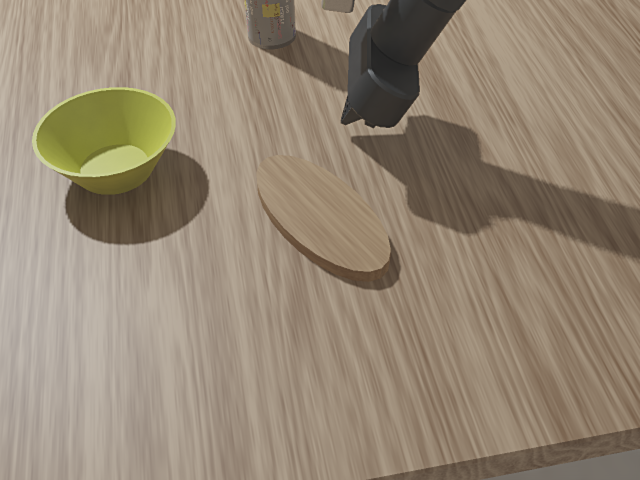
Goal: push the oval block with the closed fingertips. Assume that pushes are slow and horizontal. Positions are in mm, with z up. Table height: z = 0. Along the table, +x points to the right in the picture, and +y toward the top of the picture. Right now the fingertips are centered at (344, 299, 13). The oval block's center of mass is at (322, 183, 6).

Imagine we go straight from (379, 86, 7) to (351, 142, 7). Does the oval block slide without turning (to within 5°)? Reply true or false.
true
